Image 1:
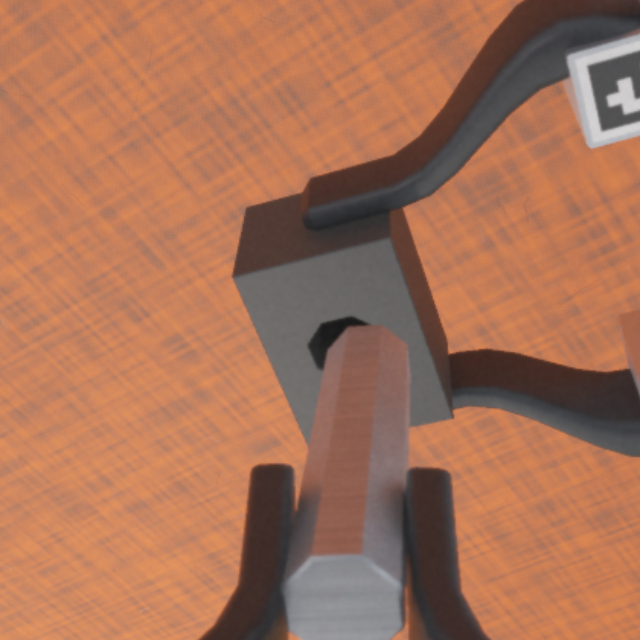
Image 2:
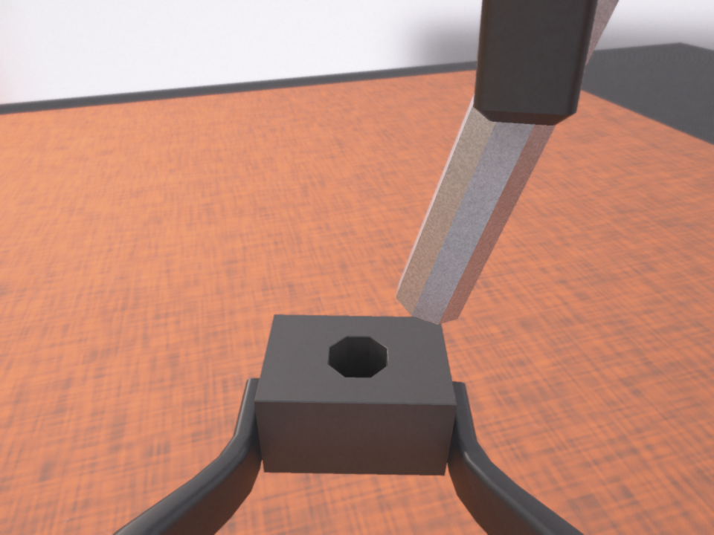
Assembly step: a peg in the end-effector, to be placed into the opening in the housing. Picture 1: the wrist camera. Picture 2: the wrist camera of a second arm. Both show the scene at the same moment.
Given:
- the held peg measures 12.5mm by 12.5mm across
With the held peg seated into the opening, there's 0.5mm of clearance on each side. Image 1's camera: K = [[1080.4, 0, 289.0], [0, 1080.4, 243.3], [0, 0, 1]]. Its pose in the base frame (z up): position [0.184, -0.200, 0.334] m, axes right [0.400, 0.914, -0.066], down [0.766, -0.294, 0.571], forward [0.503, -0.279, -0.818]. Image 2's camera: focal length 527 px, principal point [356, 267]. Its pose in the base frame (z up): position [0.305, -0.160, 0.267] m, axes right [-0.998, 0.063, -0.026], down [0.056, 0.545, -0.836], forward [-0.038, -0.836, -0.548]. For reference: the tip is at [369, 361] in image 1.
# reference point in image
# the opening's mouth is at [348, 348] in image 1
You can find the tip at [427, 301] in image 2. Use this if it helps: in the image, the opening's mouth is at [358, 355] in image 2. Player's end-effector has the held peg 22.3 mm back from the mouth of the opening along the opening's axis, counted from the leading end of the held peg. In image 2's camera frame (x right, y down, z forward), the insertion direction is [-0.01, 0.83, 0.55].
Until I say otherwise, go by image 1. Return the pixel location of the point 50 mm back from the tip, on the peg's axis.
[349, 544]
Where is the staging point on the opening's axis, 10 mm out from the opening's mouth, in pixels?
[346, 384]
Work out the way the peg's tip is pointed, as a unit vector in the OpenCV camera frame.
[0.11, -0.31, 0.94]
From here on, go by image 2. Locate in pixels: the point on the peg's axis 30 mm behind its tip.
[488, 164]
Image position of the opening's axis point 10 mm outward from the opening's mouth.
[358, 322]
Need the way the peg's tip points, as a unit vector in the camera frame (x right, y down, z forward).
[-0.26, 0.78, 0.57]
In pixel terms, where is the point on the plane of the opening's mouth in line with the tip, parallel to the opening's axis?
[418, 382]
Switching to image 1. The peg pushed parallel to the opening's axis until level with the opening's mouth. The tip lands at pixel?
[370, 281]
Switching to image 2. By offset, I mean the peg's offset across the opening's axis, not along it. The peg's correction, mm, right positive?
-13.8 mm
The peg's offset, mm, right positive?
13.8 mm
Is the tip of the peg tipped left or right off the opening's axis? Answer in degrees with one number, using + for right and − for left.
-14
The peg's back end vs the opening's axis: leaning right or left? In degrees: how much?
right, 14 degrees
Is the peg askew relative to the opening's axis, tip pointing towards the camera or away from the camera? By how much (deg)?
away, 1 degree
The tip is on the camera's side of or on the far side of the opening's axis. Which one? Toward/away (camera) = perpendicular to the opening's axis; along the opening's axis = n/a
camera's side
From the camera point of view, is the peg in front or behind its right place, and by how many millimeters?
In front, 7.2 mm
